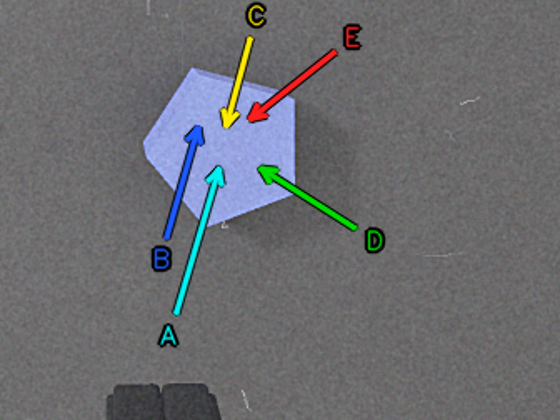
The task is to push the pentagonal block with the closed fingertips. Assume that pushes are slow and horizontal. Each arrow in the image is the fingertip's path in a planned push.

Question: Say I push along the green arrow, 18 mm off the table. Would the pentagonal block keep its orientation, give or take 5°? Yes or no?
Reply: Yes
